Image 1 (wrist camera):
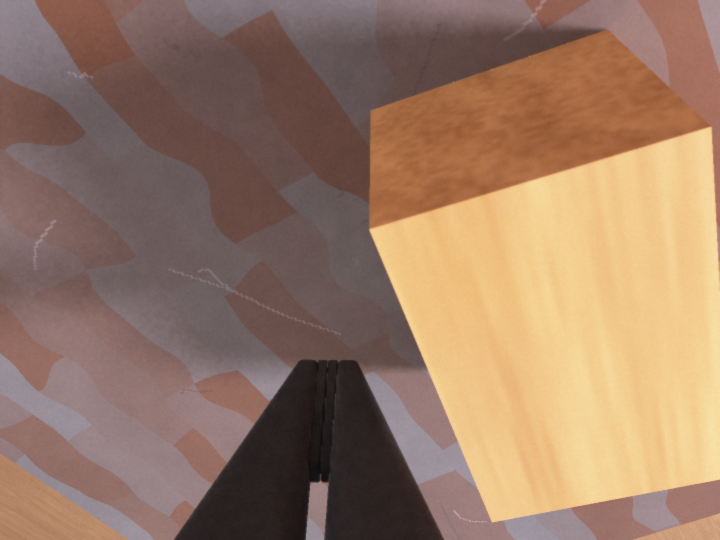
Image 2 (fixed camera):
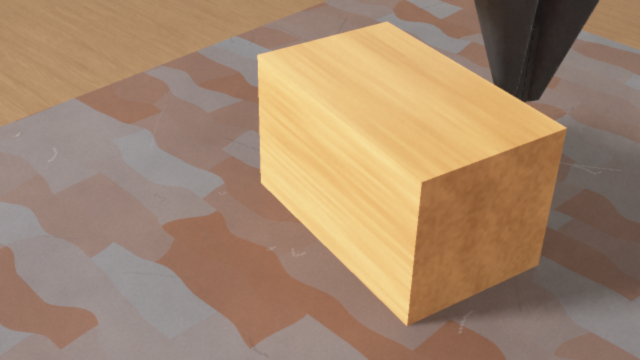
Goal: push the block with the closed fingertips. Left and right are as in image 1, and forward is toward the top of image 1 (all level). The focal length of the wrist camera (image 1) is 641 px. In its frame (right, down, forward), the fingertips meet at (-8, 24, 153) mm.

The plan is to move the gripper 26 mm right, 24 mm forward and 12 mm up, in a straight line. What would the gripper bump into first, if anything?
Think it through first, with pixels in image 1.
Path of the gripper's tip: (328, 368) to (448, 325)
Height above the table: 34 mm to 45 mm
After 18 mm, a finger hits the block at (434, 379).
Answer: The block

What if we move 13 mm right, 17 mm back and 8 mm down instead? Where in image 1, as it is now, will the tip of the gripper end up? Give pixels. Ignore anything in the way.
(382, 394)

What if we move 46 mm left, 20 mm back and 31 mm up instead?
(111, 535)

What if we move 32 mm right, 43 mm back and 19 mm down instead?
(443, 428)
